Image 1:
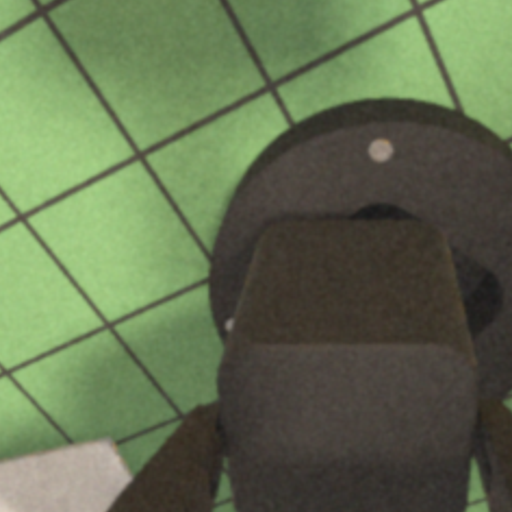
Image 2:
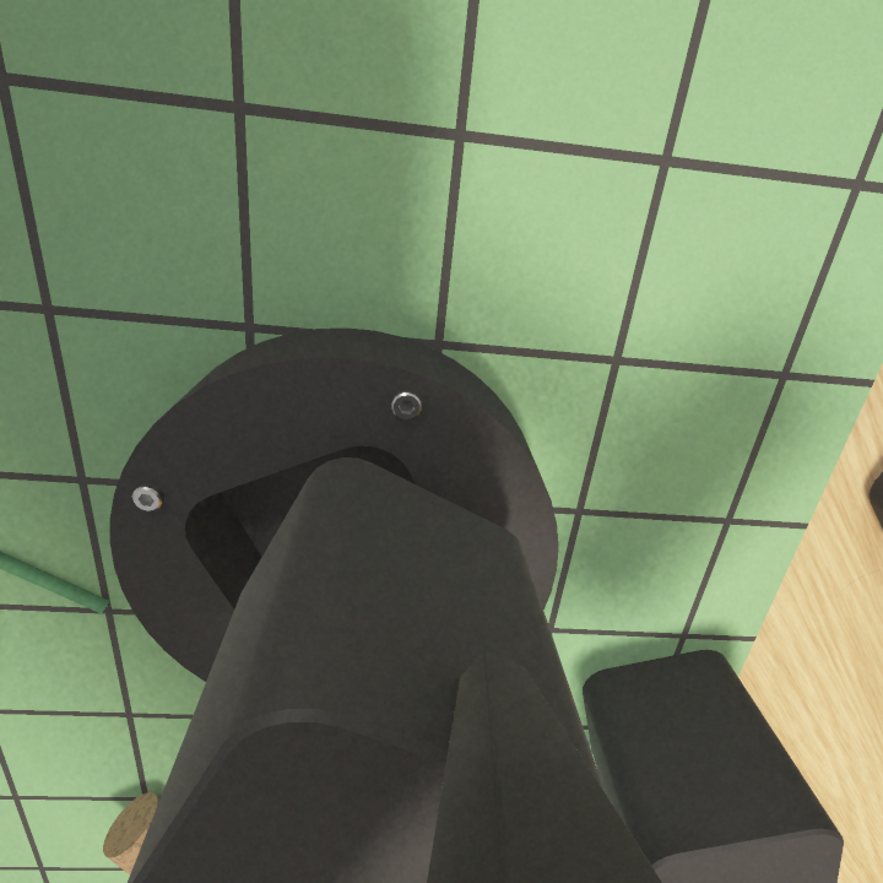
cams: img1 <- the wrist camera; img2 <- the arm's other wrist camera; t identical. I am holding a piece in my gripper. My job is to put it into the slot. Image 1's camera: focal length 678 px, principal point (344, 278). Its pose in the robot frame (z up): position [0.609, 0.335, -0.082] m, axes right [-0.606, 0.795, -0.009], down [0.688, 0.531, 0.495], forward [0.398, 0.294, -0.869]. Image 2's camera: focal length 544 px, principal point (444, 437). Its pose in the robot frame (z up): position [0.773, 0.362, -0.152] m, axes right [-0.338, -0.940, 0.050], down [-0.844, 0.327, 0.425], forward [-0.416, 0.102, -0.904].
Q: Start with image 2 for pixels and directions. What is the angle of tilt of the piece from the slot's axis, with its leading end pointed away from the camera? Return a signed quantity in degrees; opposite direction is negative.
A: 1

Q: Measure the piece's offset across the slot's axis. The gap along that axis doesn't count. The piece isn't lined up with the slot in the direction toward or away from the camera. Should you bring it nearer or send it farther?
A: Farther

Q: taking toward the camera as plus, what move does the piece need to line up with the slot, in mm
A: -7.4 mm

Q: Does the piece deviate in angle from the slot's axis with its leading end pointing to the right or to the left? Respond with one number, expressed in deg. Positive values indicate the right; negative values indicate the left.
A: -1

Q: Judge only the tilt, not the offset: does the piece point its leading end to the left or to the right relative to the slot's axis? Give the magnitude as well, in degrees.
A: 1 degree left
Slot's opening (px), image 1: (389, 308)
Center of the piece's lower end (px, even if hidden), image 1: (353, 303)
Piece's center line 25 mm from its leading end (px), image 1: (351, 350)
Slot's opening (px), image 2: (329, 565)
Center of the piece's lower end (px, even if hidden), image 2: (381, 581)
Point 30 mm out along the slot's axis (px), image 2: (309, 654)
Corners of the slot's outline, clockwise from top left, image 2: (165, 511), (391, 431), (472, 612), (278, 673)
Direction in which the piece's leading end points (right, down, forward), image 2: [-0.07, -0.42, 0.91]
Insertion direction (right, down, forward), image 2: [-0.05, -0.42, 0.90]
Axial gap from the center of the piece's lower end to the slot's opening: 12.7 mm
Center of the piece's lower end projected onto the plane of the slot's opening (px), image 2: (383, 549)
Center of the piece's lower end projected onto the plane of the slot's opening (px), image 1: (353, 282)
